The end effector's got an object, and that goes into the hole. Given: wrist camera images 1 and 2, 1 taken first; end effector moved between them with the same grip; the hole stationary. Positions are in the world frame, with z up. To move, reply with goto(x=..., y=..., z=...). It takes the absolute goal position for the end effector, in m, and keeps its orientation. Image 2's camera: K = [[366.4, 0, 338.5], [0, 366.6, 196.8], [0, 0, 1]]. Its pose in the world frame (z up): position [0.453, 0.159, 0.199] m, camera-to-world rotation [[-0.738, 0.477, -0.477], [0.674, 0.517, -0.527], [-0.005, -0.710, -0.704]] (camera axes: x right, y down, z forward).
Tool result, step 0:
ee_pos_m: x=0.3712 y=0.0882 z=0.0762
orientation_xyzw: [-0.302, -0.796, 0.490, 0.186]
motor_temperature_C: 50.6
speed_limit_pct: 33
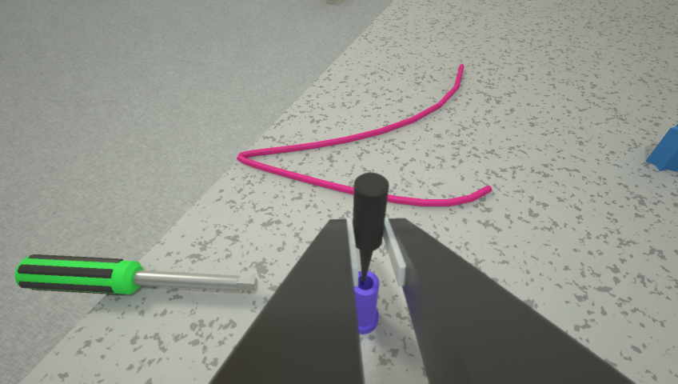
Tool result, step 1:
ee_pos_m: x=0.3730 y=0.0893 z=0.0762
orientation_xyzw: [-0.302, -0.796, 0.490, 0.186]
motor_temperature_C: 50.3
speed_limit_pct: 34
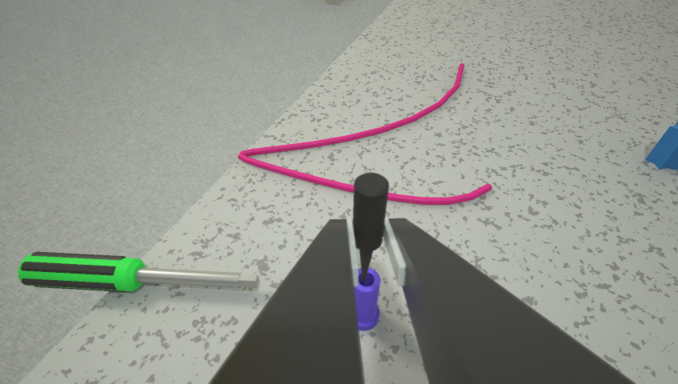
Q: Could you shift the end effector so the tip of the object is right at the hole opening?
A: goto(x=0.3714, y=0.0894, z=0.0760)
